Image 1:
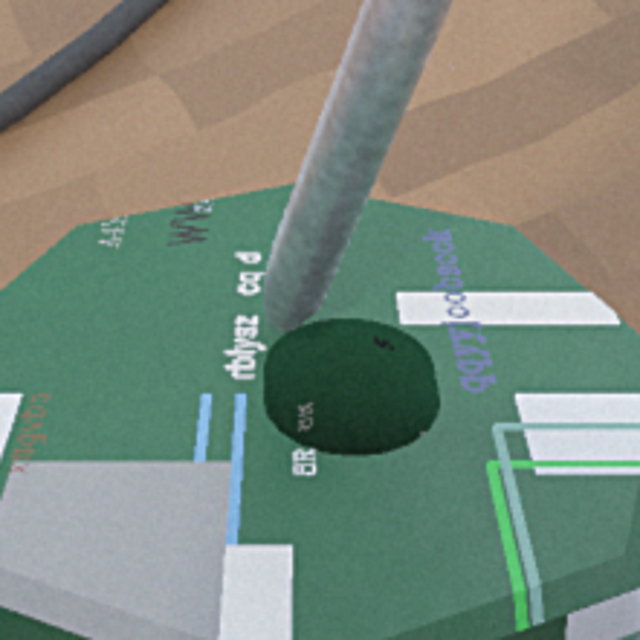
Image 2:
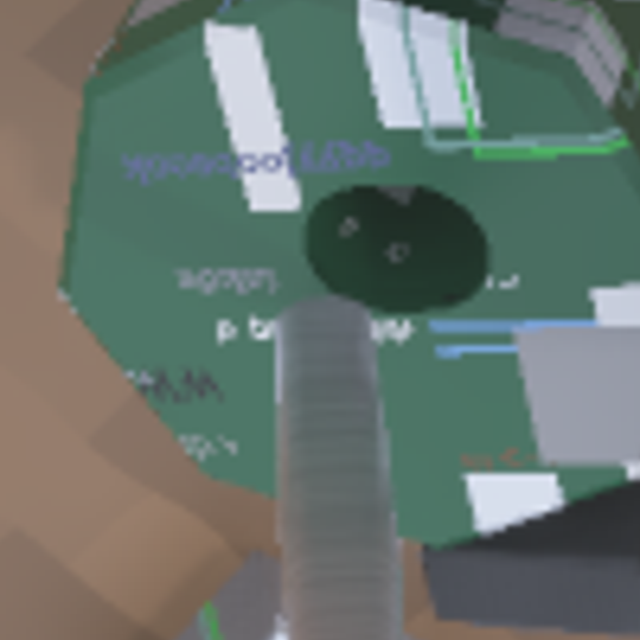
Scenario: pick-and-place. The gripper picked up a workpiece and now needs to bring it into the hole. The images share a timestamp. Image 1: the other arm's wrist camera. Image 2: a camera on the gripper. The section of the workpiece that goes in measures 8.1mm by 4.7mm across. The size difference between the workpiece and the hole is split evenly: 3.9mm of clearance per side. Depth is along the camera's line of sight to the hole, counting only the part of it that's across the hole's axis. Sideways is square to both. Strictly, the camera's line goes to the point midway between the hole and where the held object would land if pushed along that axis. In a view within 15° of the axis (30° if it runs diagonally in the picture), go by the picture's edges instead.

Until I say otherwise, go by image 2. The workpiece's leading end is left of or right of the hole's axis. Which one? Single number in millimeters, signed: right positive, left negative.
-3.5
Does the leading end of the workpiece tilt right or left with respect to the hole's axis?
Left
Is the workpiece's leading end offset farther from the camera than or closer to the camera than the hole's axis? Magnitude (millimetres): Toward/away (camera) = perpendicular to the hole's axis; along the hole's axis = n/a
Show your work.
Image 2: leading end at (323, 312), hole at (396, 250)
Image 1: leading end at (284, 305), hole at (350, 381)
Let g be the gap along the axis, d the offset away from image 2's camera, and s the offset to the right in image 2
s ≈ -3.5 mm
In image 2 it looks 7.2 mm out along the axis: 0.61 g + 0.79 d + 0.01 s = 7.2
In image 1 it looks -5.2 mm across the axis (right is positive): -0.88 d - 0.47 s = -5.2
Solving: g = 1.8 mm, d = 7.8 mm
So: 7.8 mm farther
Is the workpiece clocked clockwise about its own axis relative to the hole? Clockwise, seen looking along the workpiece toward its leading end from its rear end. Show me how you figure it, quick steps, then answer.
Across its leading end, its midline runs from (294, 314) to (351, 310)
Matched to the hole, that would run from (295, 317) to (351, 307)
So it's rolled about 7° clockwise
So: Yes
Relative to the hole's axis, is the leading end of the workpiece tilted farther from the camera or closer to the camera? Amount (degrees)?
23° farther
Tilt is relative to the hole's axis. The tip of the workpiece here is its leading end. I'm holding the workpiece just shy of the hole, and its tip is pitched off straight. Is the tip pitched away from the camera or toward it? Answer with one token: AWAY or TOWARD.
AWAY
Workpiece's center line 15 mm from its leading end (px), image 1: (336, 175)
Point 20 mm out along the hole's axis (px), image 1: (354, 128)
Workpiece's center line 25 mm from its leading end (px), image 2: (330, 416)
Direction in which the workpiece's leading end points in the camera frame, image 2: [-0.06, -0.40, 0.91]
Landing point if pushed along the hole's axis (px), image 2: (328, 299)
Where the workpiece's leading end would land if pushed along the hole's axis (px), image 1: (284, 325)
